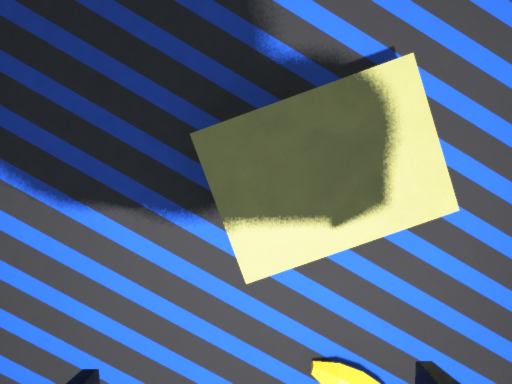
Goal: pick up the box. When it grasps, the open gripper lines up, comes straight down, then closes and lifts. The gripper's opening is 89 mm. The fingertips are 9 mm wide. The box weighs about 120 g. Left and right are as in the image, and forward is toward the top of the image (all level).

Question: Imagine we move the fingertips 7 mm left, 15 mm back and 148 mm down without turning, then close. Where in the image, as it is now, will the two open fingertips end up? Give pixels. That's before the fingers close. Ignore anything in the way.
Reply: [176, 265] and [313, 262]

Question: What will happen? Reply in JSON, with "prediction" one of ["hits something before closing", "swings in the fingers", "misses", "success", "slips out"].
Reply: {"prediction": "slips out"}

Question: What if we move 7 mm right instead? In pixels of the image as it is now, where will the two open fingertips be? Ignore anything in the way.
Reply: [123, 380] and [439, 372]

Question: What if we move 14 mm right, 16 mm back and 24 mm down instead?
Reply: [169, 383] and [427, 377]
